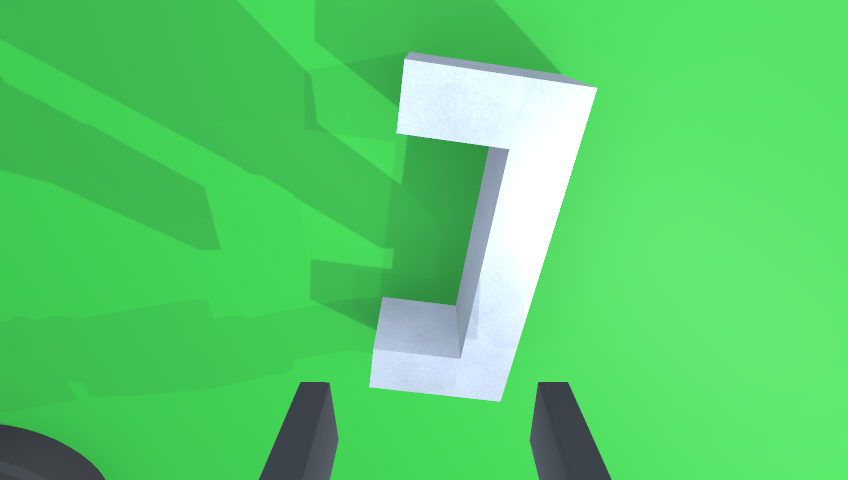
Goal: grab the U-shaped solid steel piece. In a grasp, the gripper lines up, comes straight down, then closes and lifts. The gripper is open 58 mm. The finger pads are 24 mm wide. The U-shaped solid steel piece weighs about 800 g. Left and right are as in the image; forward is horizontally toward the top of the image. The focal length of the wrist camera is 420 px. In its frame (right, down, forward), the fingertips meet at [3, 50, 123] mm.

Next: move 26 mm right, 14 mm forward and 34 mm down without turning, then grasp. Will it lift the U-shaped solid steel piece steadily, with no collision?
Yes.
